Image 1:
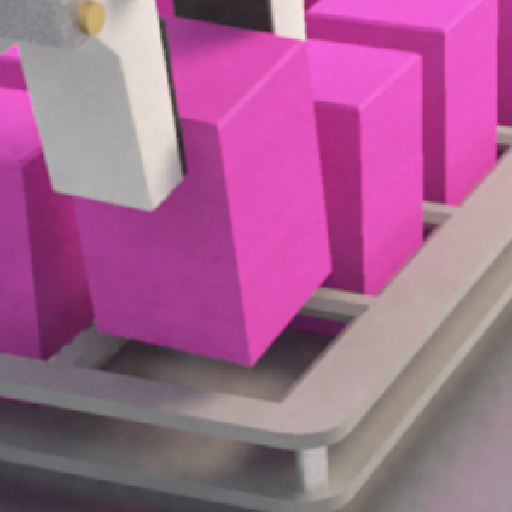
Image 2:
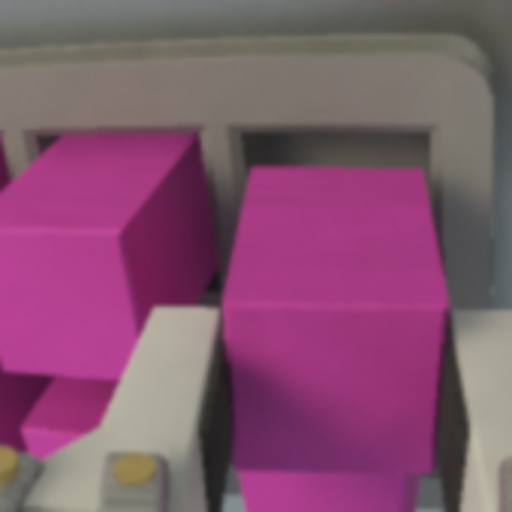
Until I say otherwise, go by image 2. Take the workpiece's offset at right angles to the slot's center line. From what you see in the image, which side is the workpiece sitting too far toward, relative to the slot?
The right
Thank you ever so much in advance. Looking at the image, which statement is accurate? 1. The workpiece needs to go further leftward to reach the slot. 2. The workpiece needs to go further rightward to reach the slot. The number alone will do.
1
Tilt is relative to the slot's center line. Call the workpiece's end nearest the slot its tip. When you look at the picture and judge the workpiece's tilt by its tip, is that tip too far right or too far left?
The tip is too far left.
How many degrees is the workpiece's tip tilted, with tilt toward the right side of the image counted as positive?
-9°
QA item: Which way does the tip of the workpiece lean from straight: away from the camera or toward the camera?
The tip leans 4° away from the camera.
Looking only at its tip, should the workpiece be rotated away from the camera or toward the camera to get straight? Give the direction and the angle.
Toward the camera, 4°
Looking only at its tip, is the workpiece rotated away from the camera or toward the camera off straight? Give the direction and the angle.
Away from the camera, 4°
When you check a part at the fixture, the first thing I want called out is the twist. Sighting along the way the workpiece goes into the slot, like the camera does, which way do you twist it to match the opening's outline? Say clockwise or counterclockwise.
counterclockwise
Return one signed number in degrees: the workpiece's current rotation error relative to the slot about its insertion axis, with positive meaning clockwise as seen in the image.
4
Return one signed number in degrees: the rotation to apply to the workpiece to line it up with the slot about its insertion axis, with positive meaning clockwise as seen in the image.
-4
